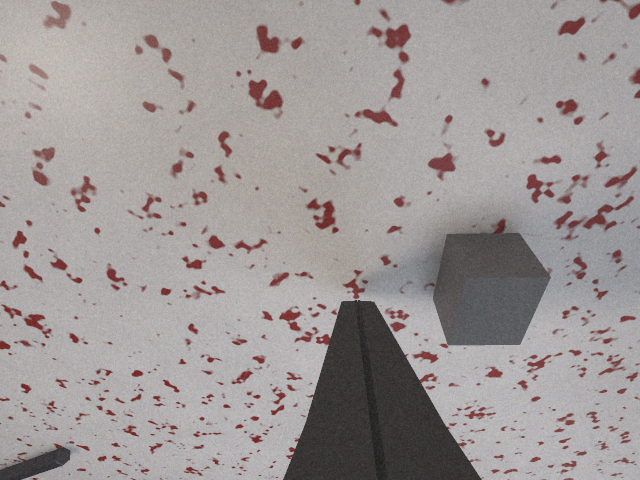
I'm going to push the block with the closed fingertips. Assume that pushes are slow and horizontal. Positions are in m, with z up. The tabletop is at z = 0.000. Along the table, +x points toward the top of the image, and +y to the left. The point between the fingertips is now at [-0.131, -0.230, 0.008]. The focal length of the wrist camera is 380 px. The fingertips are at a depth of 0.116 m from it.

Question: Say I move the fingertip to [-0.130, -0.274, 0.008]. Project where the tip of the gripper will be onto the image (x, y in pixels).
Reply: [500, 305]

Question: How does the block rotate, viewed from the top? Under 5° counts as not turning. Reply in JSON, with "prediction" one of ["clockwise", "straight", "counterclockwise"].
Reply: {"prediction": "counterclockwise"}

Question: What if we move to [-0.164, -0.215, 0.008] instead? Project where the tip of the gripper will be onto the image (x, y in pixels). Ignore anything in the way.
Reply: [307, 370]

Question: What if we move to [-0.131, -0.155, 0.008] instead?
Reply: [111, 305]
